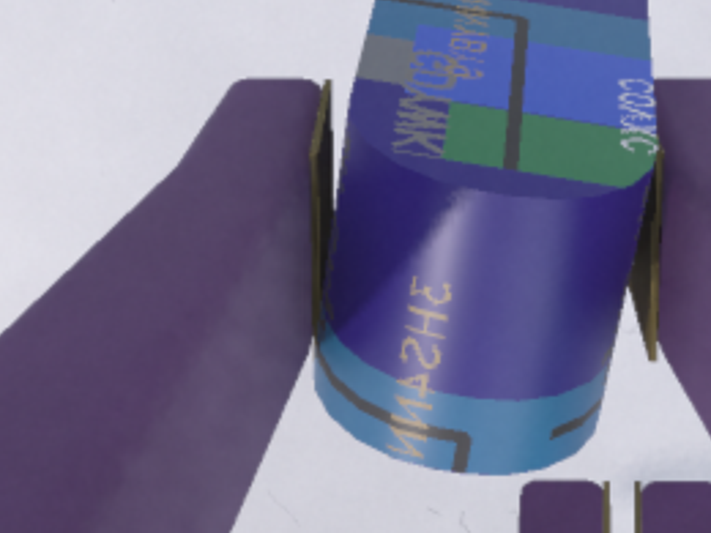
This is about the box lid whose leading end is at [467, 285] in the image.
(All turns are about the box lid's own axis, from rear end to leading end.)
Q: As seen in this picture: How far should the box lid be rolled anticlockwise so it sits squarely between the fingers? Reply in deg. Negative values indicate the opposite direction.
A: 4
